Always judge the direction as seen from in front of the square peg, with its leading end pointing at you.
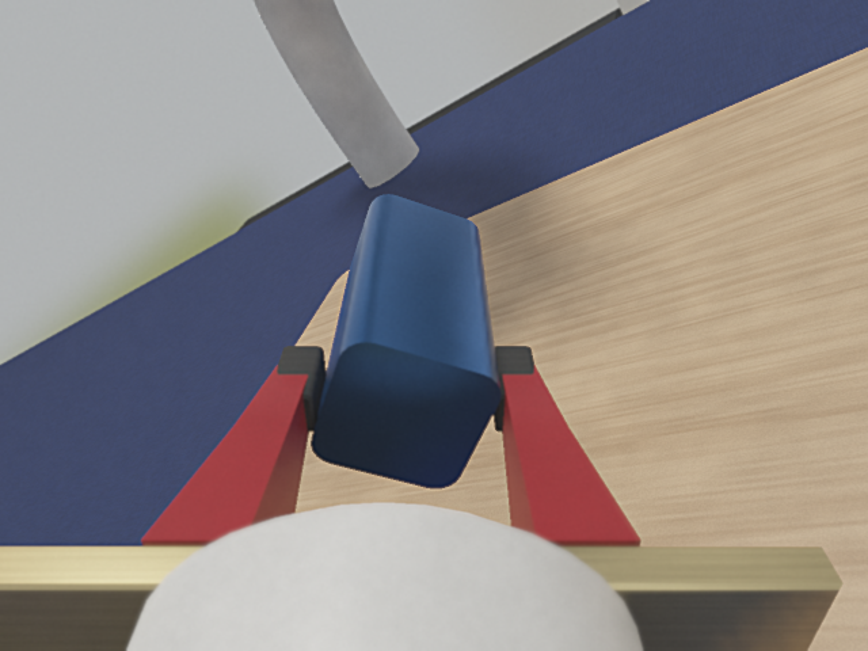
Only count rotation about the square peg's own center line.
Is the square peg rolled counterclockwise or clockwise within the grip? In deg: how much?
20 deg counterclockwise
